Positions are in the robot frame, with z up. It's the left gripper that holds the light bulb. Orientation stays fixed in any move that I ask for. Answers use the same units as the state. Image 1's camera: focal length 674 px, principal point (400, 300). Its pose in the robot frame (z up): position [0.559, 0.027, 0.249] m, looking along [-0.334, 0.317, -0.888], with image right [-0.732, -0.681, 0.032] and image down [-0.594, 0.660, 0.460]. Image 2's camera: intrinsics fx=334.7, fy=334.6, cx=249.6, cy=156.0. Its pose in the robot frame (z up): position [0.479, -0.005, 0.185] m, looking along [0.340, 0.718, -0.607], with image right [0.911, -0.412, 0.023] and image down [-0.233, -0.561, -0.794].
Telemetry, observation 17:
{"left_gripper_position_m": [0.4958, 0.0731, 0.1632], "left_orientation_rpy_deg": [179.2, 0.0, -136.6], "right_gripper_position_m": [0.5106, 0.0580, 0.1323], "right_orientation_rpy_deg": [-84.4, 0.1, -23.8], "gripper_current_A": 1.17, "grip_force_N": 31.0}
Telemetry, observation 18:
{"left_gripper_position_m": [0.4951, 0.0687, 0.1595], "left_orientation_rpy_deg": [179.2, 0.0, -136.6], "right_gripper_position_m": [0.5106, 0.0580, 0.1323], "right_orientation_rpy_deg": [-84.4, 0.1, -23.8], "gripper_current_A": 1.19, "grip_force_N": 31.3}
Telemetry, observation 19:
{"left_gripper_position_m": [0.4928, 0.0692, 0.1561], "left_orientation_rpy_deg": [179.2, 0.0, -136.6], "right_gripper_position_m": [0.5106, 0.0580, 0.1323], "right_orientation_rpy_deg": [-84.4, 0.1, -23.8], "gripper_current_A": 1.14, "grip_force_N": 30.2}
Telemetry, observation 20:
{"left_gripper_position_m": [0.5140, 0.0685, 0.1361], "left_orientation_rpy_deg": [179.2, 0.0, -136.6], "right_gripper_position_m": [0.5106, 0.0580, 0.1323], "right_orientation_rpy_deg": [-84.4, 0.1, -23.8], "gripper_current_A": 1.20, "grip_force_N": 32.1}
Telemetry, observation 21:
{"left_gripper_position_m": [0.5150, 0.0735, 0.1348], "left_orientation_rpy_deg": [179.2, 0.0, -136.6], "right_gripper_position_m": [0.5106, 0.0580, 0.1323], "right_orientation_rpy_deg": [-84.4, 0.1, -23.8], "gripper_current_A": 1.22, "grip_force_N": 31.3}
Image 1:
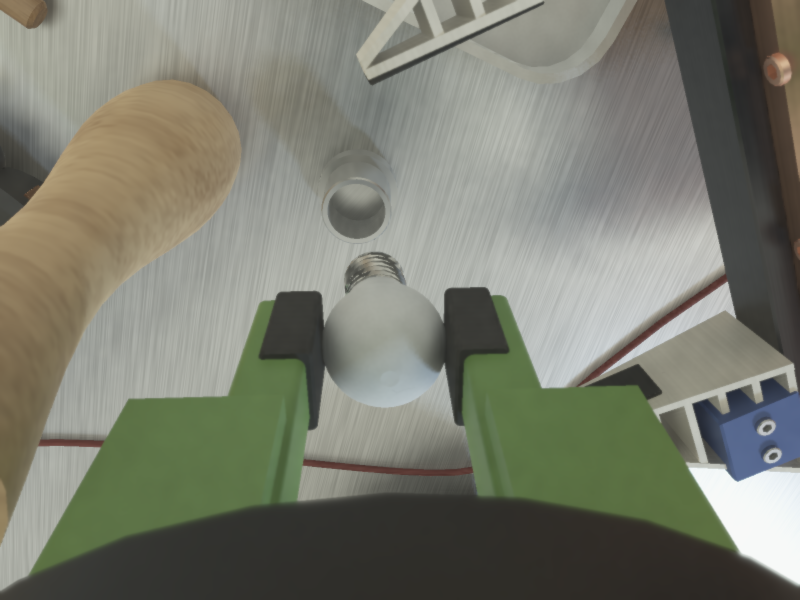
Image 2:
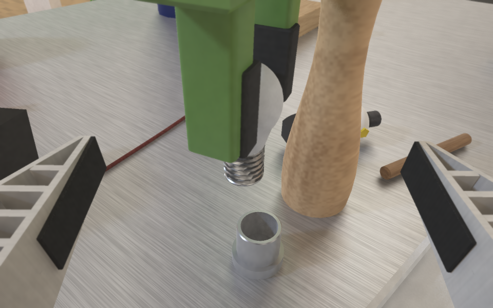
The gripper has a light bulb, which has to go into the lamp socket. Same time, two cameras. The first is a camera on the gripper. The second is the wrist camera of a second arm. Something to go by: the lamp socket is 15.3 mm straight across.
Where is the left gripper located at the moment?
[0.5150, 0.0735, 0.1348]

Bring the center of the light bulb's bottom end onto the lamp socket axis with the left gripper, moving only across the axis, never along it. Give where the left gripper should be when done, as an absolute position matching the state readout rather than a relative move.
[0.5218, 0.0729, 0.1348]

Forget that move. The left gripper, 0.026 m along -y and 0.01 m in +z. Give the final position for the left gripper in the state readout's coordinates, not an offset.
[0.5150, 0.0475, 0.1448]
